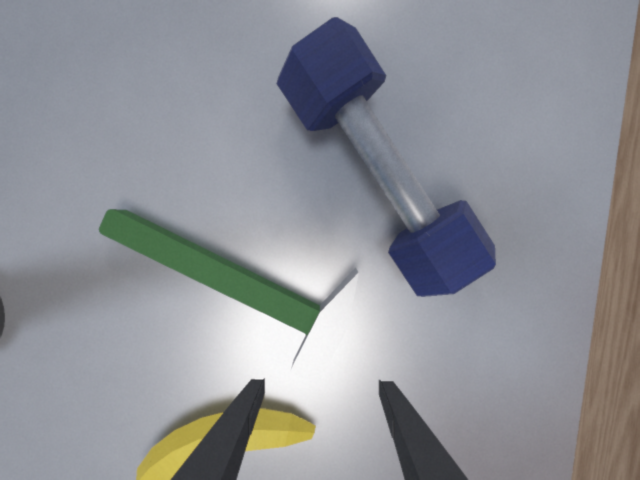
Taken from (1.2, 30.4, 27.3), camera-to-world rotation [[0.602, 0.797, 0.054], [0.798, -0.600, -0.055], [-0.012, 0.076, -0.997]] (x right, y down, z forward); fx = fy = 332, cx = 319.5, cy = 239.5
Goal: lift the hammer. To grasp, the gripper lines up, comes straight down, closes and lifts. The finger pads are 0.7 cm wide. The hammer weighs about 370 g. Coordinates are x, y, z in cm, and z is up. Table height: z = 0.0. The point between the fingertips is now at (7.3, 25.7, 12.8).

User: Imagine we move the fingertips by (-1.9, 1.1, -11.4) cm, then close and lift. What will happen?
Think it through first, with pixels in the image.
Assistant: Open fingertips: (286, 284) and (350, 285)
Their height above the table: 1.3 cm
Way in: a finger hits the hammer at (352, 292).
Answer: A finger hits the hammer on the way in.

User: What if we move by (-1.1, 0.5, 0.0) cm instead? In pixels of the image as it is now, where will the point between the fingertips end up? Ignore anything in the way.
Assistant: (315, 359)

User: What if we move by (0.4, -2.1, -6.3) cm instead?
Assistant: (299, 358)

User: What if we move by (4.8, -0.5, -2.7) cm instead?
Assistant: (367, 434)

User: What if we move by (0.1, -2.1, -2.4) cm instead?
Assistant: (291, 386)

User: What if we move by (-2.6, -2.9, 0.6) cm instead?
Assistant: (231, 386)

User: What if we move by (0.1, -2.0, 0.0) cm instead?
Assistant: (289, 412)

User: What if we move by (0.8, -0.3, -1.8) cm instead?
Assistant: (327, 382)
